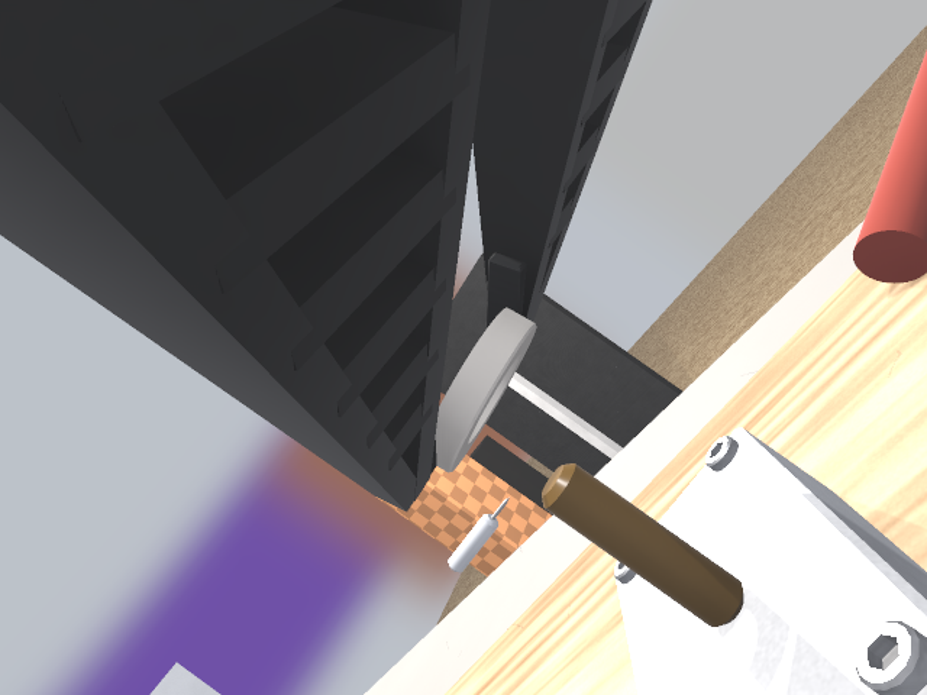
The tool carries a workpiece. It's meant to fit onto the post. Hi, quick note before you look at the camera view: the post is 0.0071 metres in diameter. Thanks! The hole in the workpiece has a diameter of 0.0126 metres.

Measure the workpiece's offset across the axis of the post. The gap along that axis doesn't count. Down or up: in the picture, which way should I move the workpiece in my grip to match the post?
down
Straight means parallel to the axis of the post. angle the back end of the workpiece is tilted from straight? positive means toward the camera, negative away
-7°
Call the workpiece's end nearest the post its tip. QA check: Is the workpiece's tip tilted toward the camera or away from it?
The tip is tilted 7° toward the camera.
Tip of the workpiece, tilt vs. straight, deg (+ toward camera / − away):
7°
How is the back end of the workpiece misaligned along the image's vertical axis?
Tilted down
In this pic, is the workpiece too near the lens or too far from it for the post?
Too near
